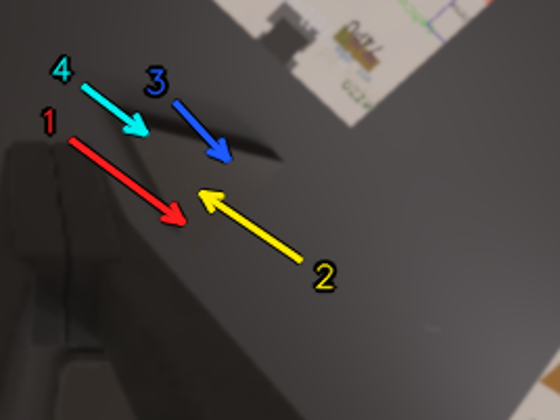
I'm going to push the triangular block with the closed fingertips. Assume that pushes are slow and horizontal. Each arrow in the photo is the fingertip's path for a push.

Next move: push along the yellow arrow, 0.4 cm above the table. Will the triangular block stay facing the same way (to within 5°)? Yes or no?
No
